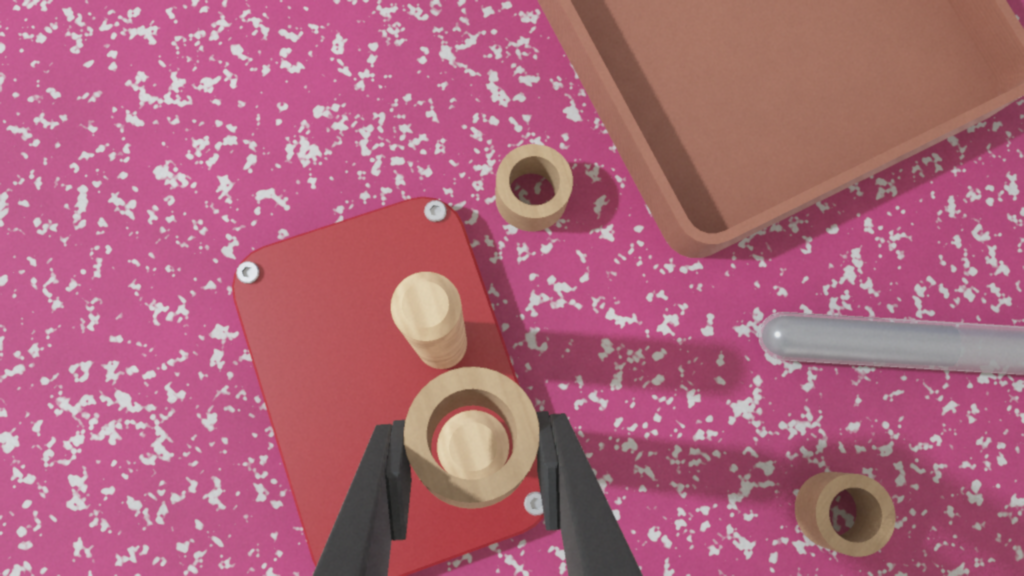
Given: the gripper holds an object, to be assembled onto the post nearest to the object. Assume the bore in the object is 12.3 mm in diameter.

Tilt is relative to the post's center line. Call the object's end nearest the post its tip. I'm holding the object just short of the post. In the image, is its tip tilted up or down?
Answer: Down

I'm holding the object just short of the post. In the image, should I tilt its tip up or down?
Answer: Up
